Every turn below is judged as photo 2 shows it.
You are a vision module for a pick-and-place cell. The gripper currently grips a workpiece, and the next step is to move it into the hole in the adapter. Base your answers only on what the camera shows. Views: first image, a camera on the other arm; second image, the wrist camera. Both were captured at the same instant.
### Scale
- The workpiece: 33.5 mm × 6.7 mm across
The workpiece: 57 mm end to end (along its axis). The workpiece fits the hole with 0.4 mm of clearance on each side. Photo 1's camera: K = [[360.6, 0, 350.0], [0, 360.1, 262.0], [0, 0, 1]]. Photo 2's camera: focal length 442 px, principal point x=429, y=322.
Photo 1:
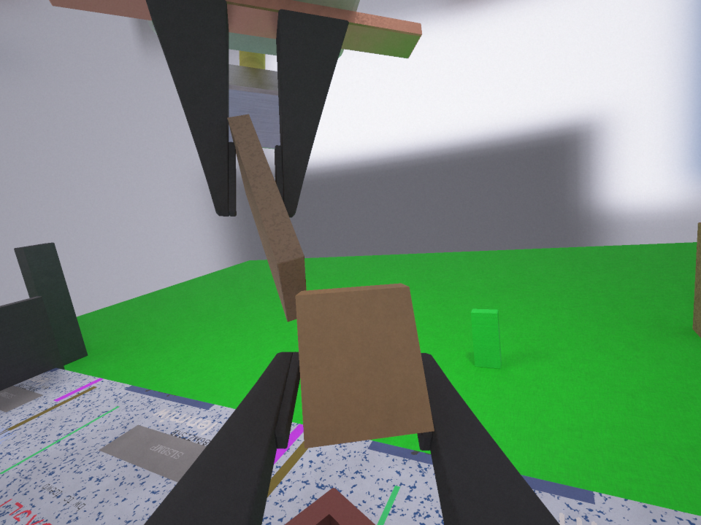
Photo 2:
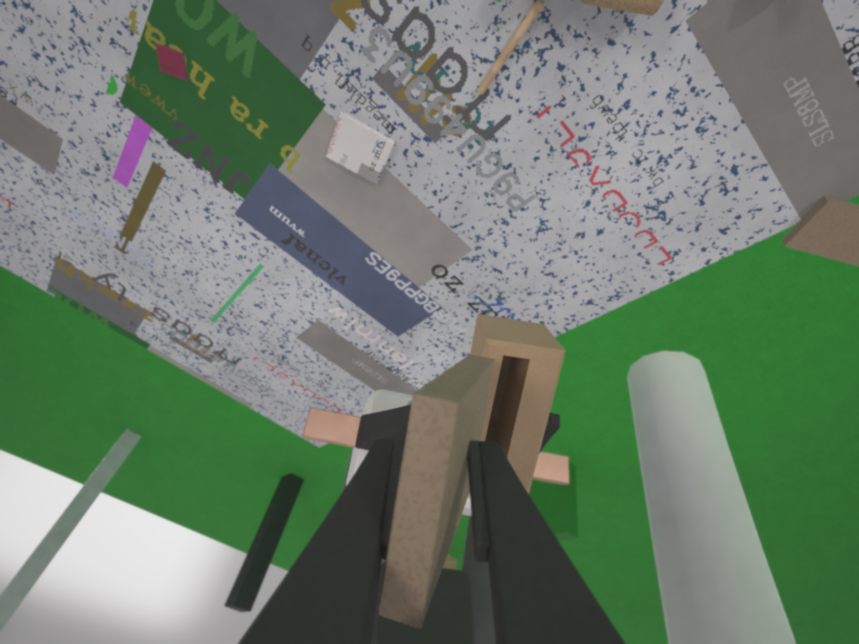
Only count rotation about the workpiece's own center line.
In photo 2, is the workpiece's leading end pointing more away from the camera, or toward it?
Away
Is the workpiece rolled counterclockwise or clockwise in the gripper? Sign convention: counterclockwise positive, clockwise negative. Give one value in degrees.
-9
